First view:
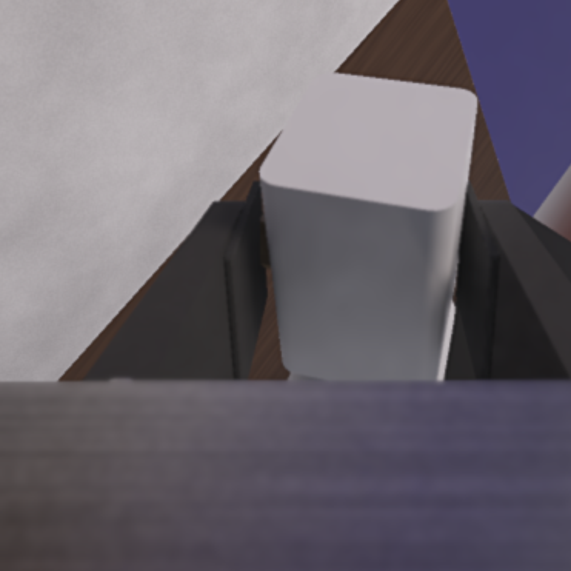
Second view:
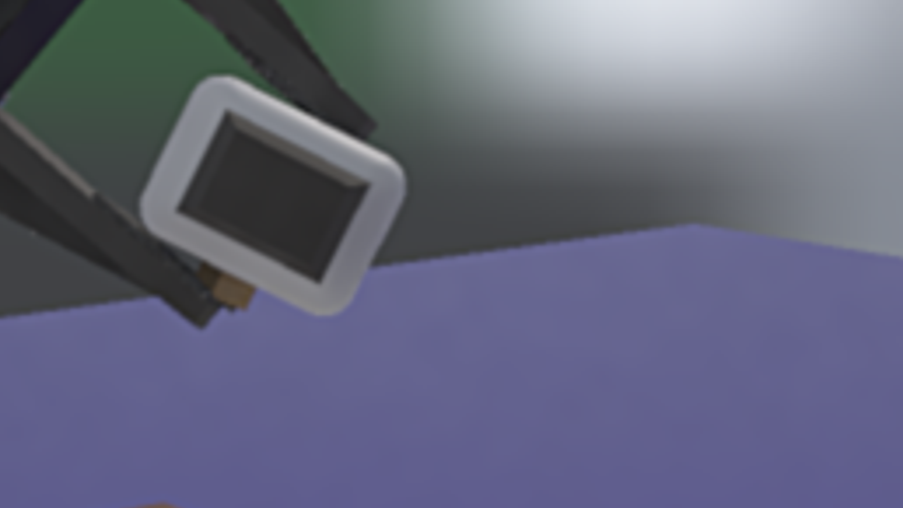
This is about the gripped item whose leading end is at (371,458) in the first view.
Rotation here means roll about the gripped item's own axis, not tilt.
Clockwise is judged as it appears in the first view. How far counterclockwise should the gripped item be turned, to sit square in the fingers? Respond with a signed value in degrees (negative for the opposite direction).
14

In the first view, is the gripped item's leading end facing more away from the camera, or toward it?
away
